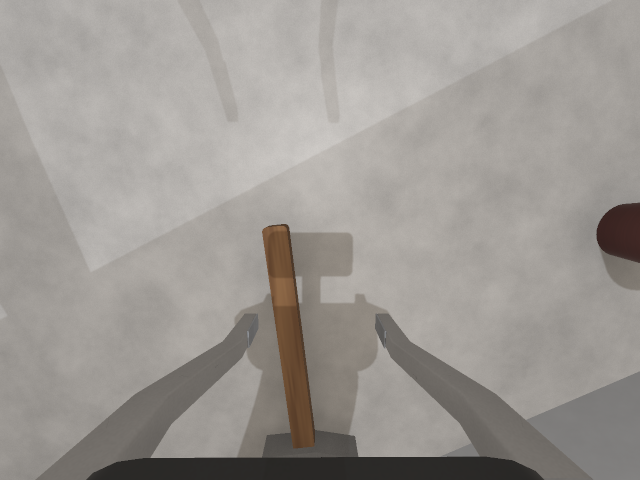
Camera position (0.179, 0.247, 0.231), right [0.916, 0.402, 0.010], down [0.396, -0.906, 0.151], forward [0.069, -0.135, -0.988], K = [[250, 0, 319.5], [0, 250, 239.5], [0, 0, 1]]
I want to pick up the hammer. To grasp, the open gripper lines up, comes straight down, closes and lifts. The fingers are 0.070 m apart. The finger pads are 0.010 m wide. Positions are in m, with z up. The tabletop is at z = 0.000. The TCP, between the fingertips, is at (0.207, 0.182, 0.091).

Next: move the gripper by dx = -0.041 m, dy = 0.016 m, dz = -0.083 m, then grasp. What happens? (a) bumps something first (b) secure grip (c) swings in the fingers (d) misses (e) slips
c

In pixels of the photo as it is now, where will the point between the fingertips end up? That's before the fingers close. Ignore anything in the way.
(283, 245)

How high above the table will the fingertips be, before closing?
0.007 m

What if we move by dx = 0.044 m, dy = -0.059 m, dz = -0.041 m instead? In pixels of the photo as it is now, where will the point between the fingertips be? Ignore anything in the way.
(337, 380)

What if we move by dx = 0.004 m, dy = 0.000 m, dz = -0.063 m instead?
(321, 287)

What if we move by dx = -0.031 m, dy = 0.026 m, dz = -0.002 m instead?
(285, 260)

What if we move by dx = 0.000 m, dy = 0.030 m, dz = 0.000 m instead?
(337, 276)

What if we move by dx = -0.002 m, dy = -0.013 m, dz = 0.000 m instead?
(304, 338)

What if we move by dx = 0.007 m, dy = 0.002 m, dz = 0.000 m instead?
(328, 321)

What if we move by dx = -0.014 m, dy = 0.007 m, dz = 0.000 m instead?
(299, 301)

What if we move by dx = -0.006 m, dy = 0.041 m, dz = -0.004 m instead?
(335, 254)
